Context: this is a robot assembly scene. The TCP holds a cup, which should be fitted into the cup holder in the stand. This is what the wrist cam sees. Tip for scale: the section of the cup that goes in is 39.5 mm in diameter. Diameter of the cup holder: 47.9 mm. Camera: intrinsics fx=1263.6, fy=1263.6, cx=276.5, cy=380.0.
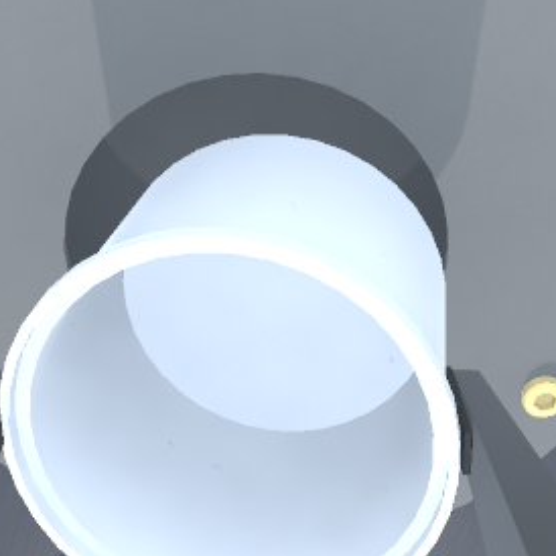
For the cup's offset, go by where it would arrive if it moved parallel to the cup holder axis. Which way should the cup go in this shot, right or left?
It should go left.
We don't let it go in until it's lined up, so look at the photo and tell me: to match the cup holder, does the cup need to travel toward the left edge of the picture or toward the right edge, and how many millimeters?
Toward the left edge, 2.8 mm
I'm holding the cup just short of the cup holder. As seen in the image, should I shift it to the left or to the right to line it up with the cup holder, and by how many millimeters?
To the left, 2.8 mm
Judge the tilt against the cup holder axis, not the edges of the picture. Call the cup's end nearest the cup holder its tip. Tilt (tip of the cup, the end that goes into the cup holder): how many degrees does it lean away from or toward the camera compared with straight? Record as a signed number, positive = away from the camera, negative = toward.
6°
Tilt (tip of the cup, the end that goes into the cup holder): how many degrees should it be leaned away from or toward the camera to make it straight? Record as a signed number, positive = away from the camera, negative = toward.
-6°
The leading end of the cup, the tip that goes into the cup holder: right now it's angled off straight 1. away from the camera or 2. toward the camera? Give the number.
1
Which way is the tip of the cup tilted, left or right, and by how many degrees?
Right, 9 degrees
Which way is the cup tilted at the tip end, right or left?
Right
